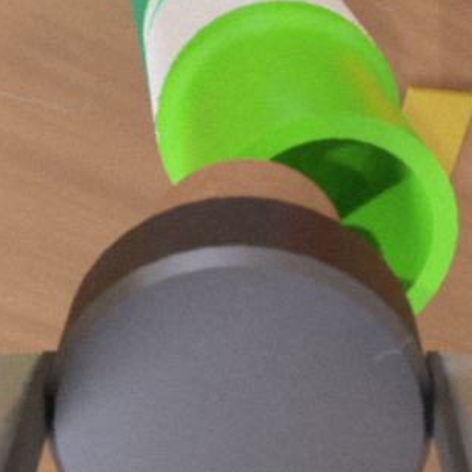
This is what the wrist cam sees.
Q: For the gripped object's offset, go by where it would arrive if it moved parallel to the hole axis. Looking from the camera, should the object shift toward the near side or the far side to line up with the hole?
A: Far side
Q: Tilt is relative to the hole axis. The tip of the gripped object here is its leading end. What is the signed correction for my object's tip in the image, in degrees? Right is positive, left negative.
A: -8°
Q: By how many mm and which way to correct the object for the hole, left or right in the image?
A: 8.3 mm right
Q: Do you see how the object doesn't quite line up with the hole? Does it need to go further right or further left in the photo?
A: It needs to go further right.
